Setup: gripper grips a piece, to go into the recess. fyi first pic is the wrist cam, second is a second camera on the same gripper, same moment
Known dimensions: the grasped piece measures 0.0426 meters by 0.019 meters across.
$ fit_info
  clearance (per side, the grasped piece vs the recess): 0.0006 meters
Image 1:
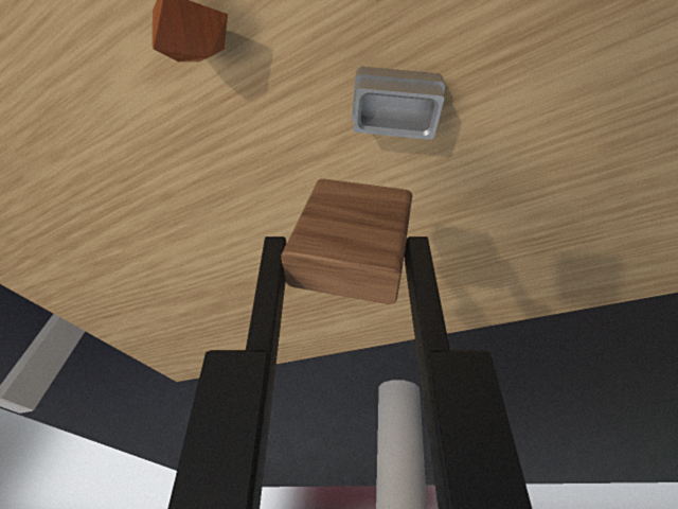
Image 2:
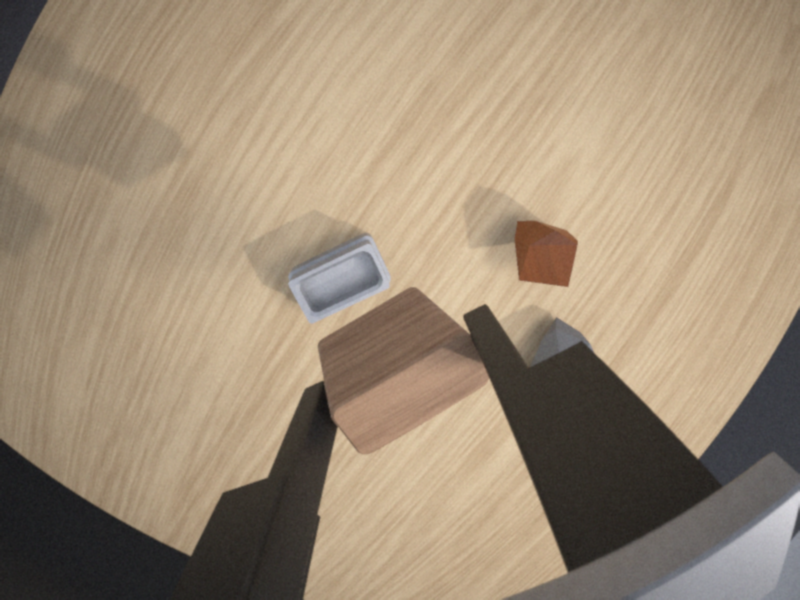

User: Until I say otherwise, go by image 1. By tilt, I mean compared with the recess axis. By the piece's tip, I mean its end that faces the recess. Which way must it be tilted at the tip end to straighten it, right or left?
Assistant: left
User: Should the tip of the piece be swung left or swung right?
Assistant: It should be swung left.
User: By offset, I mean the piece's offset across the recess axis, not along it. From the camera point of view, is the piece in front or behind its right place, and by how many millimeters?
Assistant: In front, 3.3 mm
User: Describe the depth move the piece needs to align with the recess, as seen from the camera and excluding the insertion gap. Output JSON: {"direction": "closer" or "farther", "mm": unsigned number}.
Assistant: {"direction": "farther", "mm": 3.3}
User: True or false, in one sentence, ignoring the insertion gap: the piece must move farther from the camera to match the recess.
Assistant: True, it must move farther from the camera.
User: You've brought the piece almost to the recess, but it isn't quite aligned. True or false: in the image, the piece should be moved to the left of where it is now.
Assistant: False
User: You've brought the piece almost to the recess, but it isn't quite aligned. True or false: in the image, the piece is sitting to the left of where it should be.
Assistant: True
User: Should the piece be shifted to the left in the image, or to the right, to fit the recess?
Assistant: It should be shifted to the right.
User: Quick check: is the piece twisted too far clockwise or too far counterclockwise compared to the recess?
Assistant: counterclockwise
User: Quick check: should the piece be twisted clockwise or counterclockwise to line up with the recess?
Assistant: clockwise
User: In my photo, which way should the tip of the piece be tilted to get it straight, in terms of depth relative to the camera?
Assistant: Toward the camera
